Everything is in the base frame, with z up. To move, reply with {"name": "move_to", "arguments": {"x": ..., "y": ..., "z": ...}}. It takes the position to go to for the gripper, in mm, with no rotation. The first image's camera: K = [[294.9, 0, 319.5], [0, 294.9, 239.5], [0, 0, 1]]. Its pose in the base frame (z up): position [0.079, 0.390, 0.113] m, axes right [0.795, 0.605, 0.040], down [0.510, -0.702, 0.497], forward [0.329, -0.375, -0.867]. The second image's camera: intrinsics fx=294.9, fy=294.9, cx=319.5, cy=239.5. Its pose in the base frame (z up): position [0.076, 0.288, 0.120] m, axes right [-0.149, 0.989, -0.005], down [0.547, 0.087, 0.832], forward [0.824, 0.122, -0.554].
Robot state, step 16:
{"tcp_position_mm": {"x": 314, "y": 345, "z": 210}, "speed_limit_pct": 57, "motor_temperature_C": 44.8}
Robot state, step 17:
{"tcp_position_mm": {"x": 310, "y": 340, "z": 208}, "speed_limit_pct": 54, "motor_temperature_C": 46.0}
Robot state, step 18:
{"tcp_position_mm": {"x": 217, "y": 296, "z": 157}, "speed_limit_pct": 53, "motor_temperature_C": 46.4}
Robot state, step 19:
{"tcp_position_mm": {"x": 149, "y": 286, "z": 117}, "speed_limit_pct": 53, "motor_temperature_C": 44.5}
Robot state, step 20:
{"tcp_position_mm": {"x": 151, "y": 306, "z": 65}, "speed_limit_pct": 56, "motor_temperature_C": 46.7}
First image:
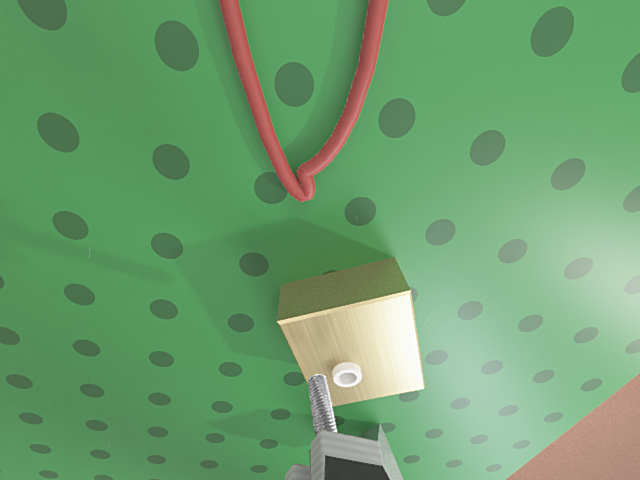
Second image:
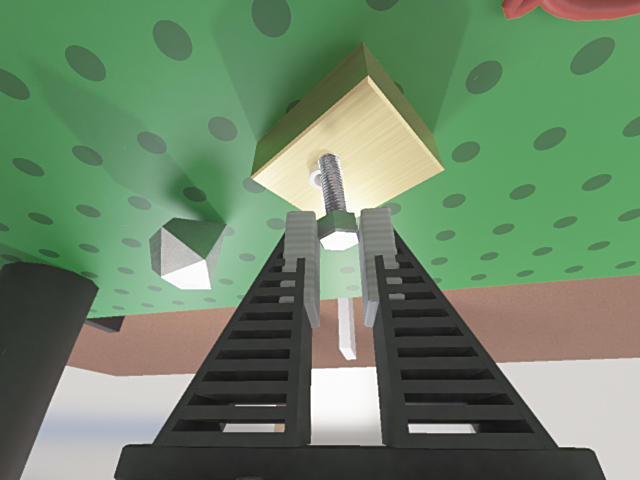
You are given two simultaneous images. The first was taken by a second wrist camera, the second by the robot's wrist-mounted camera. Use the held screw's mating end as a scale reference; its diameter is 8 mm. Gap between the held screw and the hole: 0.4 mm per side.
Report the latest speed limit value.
56%
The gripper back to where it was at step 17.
{"name": "move_to", "arguments": {"x": 310, "y": 340, "z": 208}}
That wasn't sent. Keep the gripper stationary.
{"name": "move_to", "arguments": {"x": 151, "y": 306, "z": 65}}
